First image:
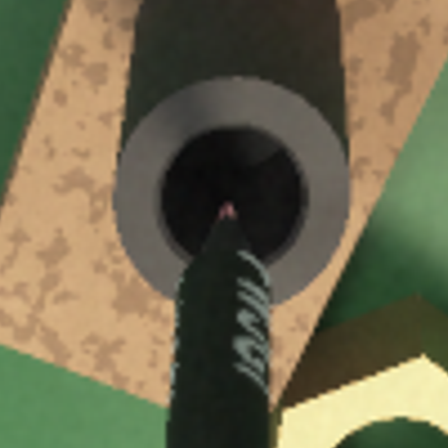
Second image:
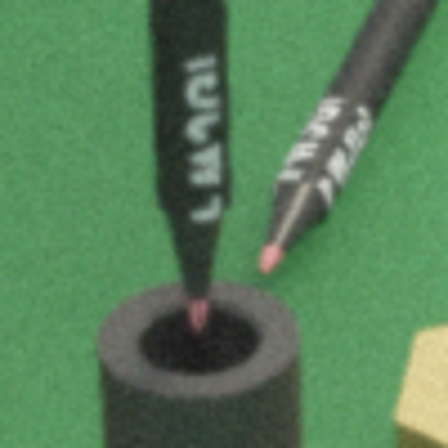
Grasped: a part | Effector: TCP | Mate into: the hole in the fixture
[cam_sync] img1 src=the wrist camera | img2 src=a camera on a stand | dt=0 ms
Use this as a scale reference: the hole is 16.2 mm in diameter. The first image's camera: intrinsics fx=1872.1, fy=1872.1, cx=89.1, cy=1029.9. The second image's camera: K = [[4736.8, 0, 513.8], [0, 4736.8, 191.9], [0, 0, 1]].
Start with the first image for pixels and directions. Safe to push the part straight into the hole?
Yes. It's lined up and straight, so slide it straight in.
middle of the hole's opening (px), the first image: (231, 202)
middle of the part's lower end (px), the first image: (227, 208)
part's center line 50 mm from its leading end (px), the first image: (218, 441)
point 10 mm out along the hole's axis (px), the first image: (229, 241)
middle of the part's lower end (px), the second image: (198, 326)
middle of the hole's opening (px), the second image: (198, 337)
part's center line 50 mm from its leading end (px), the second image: (187, 9)
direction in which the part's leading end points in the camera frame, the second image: [-0.01, 0.83, 0.55]
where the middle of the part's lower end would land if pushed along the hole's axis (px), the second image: (198, 338)
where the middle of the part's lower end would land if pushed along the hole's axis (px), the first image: (228, 200)
